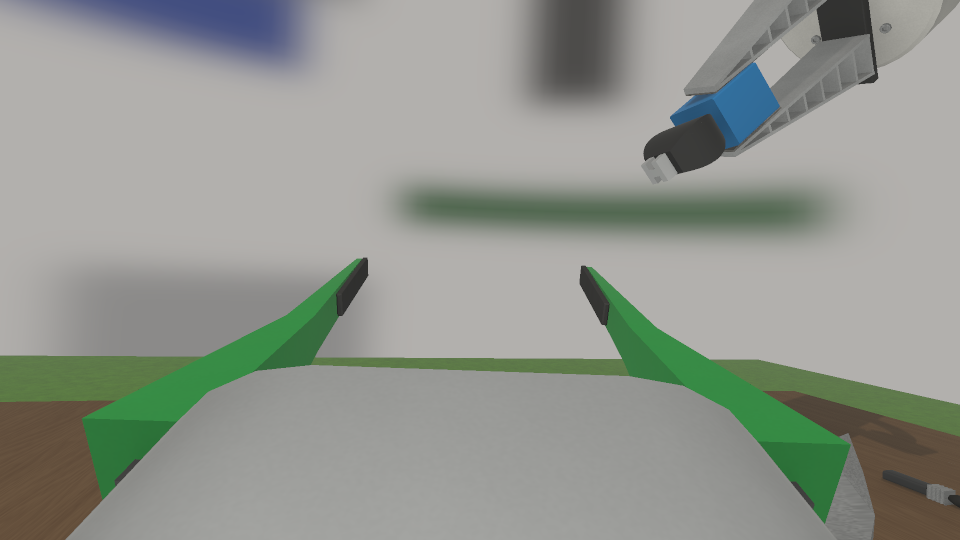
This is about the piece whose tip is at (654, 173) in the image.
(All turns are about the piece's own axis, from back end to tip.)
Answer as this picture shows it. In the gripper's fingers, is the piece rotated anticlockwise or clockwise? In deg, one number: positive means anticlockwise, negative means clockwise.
16.1
